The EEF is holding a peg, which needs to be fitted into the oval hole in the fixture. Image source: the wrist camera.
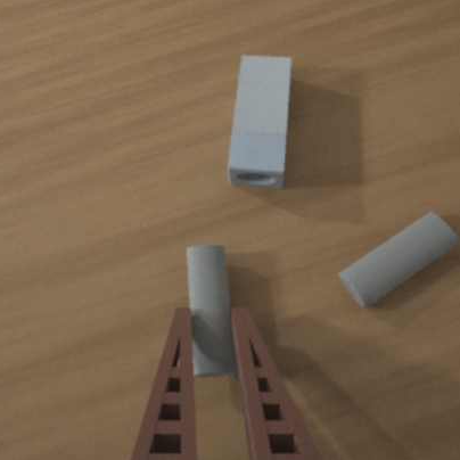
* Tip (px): [205, 247]
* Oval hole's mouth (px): [255, 178]
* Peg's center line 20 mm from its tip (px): [211, 325]
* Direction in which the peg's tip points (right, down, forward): [-0.04, -0.82, 0.58]
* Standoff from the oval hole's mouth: 22.0 mm
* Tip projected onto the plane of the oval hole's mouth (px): [215, 175]

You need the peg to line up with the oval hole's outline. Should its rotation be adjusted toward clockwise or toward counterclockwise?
It should be adjusted toward counterclockwise.

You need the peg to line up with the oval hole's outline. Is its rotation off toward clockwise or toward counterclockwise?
It's off toward clockwise.

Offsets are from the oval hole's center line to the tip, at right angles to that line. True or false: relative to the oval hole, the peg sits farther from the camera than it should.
True

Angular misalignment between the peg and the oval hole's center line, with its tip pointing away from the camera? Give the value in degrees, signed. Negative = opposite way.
1
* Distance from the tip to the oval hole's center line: 11.6 mm
